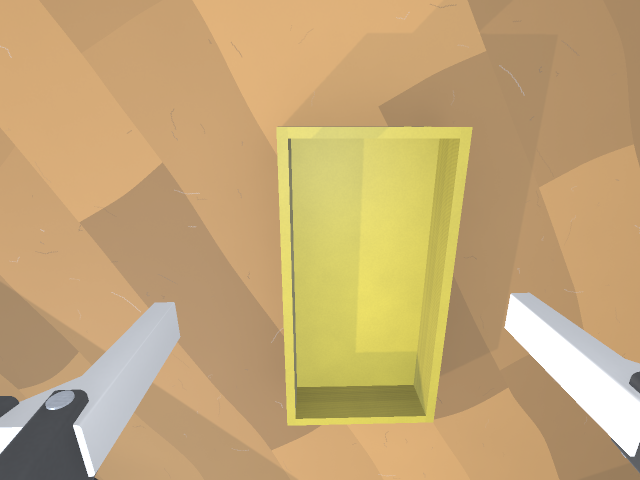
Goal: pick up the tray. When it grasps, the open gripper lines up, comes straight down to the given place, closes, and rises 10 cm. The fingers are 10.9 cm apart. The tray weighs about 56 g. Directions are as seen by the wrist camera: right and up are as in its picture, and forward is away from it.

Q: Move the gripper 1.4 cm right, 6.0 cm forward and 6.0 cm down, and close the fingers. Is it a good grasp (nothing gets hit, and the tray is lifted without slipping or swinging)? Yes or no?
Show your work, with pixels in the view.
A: Open fingertips: (255, 412) and (471, 404)
Their height above the table: 1.6 cm
Way in: clear.
The fingers overlap it by 0.8 cm from their tips.
Width at the pads: 6.9 cm
Once gripped, the pads press on it head-on.
Weight: about 56 g
Center of mass: (361, 281), 6.6 cm horizontally from the middle of where it's gripped
The pads can hold that.
Answer: Yes

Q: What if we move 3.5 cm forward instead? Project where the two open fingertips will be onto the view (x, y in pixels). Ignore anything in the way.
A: (211, 301) and (463, 294)

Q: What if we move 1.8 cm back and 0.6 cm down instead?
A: (149, 356) and (543, 344)

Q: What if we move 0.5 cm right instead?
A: (193, 320) and (522, 311)
